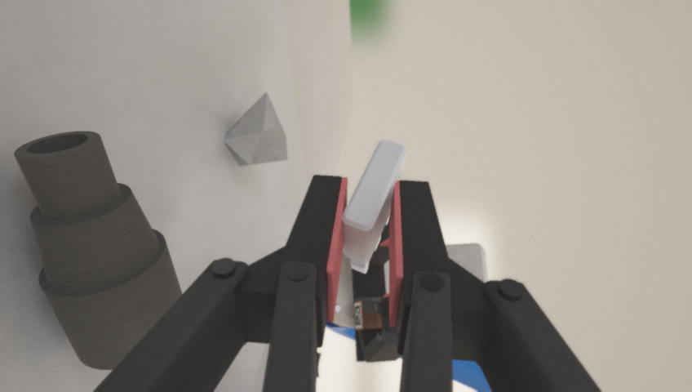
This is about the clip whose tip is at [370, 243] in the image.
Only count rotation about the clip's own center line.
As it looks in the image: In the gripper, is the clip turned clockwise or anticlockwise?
Clockwise
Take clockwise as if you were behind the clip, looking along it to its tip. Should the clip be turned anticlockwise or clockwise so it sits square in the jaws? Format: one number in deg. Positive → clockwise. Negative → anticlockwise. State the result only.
-19
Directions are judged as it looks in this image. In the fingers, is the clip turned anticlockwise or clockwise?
Clockwise
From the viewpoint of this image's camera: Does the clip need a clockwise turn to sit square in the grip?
No
